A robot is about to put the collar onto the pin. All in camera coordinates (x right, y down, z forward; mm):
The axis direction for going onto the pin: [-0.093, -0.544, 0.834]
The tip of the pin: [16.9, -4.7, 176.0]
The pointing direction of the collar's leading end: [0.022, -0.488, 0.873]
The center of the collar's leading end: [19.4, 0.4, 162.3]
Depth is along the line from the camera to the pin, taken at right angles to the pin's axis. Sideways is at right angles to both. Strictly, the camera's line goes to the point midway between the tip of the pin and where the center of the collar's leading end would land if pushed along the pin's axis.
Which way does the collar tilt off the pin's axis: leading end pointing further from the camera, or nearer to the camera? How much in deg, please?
6° further
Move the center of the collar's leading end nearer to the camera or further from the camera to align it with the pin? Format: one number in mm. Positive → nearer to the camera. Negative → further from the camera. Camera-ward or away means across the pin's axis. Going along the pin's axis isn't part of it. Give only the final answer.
-2.7
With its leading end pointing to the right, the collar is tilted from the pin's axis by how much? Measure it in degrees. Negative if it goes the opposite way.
5
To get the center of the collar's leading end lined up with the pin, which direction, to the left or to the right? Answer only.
Left
